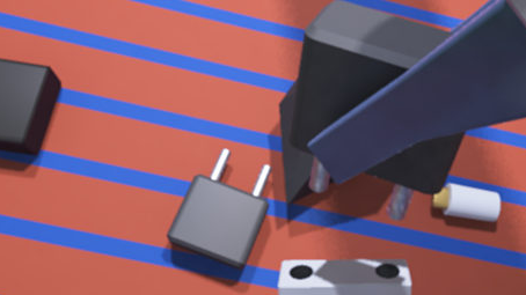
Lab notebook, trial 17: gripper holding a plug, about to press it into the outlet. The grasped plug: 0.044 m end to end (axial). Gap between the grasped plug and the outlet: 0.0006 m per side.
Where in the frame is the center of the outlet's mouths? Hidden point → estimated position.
(344, 271)
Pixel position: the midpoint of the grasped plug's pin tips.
(356, 200)
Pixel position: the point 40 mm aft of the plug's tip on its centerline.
(396, 52)
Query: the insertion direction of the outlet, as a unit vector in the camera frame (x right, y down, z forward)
[0.03, 0.94, 0.34]
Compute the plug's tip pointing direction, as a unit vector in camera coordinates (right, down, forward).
[-0.16, 0.79, 0.59]
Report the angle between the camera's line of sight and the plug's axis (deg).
45.4°
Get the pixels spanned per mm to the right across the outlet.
4.5
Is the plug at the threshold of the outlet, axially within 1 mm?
No
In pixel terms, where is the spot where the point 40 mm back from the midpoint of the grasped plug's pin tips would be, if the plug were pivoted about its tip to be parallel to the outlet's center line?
(354, 29)
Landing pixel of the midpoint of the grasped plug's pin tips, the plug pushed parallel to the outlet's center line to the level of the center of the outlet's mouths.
(356, 243)
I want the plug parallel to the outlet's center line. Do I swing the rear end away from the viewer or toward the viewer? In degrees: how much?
Away, 16.8°
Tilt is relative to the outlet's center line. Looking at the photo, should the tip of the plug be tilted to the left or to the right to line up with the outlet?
To the right.
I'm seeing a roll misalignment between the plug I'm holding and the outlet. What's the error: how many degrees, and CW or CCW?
16.6° CW
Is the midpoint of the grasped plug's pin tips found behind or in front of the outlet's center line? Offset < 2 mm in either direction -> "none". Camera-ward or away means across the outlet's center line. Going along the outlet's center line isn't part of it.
Behind
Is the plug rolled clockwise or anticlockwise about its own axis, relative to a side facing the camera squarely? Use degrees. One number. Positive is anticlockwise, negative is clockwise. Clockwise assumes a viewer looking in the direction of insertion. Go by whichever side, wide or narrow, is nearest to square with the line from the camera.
-5.3
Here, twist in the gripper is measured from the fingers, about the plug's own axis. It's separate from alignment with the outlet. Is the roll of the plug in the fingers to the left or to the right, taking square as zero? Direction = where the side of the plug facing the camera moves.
Right
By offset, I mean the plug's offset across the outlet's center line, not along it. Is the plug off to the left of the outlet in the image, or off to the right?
It's off to the right.
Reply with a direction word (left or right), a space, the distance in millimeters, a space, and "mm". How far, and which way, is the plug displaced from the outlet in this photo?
right 3 mm
